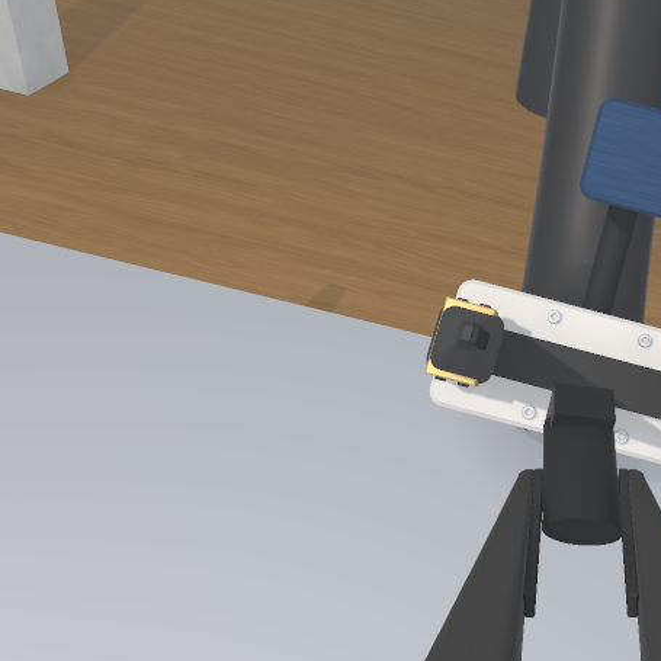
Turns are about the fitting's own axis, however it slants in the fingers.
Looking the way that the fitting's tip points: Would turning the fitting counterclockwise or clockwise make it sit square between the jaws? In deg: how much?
Counterclockwise, 11°
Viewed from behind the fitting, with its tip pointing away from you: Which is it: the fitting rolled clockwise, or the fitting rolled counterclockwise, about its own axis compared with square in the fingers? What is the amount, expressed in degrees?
Clockwise, 11°
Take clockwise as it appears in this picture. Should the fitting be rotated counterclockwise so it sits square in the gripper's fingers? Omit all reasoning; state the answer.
Yes
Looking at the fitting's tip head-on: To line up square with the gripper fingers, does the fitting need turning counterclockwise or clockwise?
Clockwise
